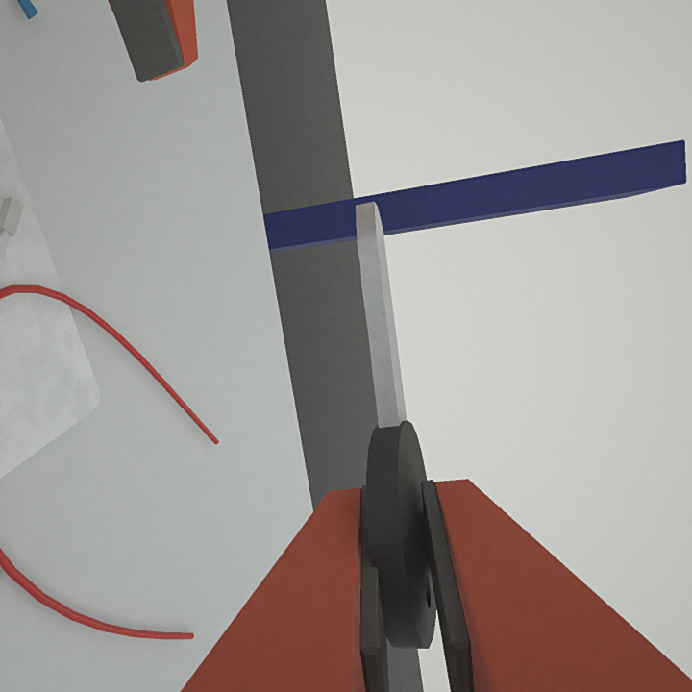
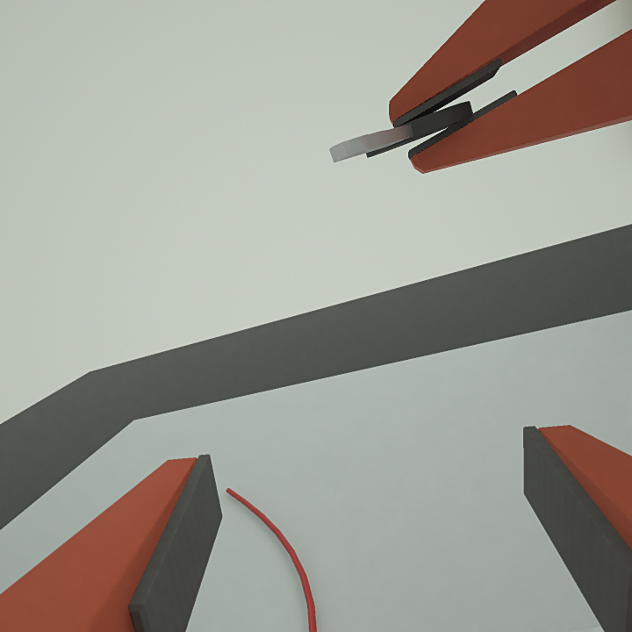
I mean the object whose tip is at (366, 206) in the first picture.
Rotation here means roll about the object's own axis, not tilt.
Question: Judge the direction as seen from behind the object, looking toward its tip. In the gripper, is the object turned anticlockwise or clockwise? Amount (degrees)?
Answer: anticlockwise, 10.2°
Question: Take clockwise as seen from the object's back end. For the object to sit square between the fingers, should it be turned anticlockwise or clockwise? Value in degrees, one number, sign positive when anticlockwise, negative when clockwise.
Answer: -10.2
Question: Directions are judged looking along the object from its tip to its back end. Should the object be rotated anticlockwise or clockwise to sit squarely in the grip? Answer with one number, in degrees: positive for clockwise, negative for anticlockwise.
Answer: -10.2
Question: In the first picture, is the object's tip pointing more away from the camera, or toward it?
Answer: away
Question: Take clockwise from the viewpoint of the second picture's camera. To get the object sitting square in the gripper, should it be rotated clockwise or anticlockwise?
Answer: anticlockwise
